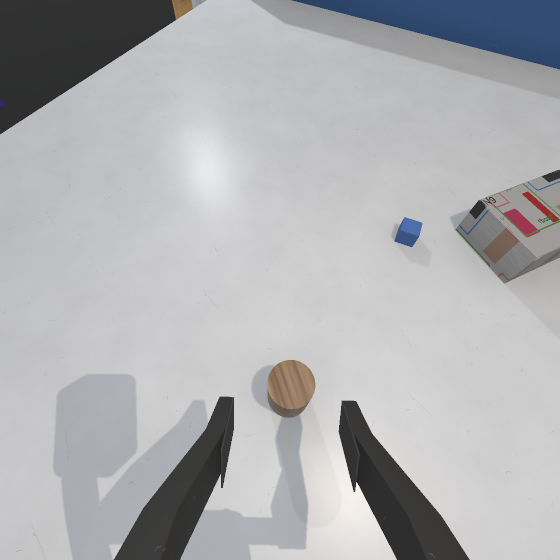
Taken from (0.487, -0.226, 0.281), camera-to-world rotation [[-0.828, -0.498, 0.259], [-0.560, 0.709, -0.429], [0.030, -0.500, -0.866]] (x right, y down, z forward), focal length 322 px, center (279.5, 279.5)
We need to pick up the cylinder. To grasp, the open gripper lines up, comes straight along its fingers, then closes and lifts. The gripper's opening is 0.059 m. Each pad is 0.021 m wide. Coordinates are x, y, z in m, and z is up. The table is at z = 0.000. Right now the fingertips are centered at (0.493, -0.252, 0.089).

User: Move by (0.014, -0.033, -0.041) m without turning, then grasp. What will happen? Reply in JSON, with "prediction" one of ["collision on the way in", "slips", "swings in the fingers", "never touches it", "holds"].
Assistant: {"prediction": "holds"}

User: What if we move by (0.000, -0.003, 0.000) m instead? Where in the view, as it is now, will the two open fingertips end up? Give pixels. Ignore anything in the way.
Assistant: (237, 408) and (342, 411)
